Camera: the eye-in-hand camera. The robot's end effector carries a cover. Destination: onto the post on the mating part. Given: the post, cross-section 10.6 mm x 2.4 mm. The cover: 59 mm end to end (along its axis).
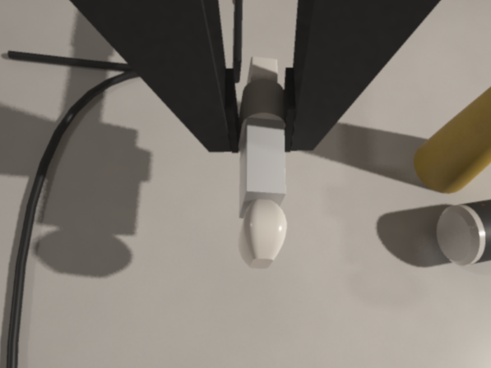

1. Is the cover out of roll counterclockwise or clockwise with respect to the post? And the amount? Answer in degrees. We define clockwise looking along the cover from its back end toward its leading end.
2° clockwise
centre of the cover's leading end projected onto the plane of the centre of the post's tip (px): [260, 75]
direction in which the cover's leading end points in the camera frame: [-0.01, -0.95, 0.30]
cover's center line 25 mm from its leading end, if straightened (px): [260, 148]
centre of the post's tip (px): [236, 72]
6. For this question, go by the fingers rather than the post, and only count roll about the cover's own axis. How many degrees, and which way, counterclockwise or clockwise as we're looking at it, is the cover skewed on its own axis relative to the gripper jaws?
9 degrees clockwise
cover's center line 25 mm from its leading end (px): [260, 148]
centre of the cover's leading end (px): [260, 76]
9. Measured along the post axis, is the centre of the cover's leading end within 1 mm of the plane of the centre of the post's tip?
yes
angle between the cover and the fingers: 90°
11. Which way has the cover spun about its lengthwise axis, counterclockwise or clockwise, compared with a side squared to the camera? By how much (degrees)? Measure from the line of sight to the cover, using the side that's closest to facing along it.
9° clockwise
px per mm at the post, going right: 3.3
